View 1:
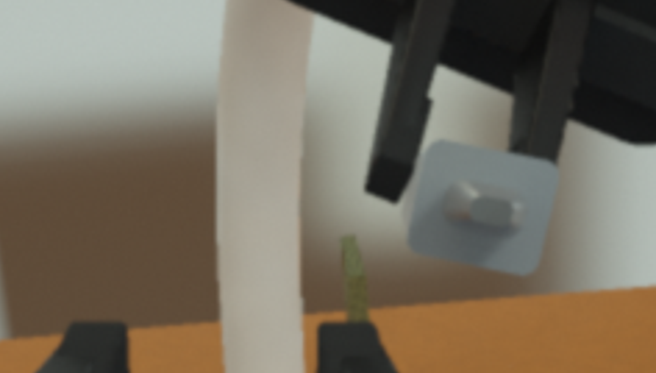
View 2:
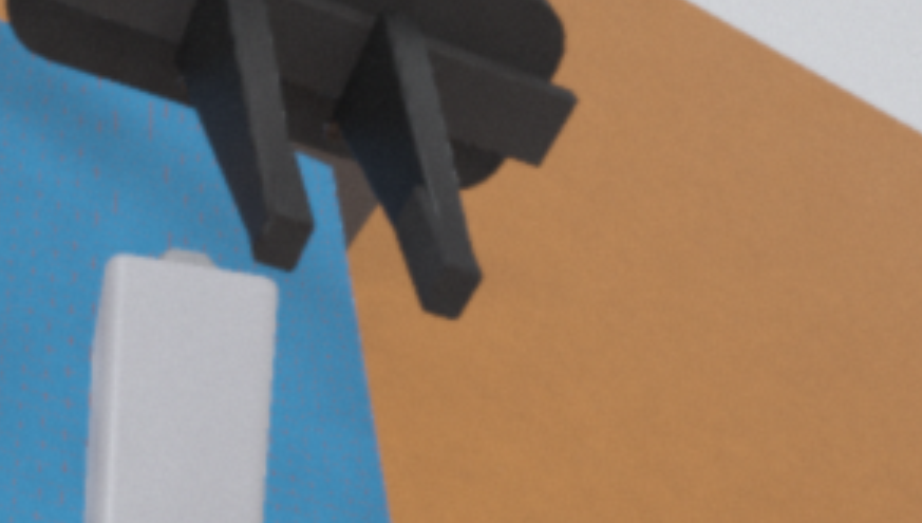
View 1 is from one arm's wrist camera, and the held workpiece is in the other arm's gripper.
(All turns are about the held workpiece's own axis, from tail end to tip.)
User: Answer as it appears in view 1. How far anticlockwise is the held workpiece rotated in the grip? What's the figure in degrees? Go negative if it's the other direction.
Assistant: +11
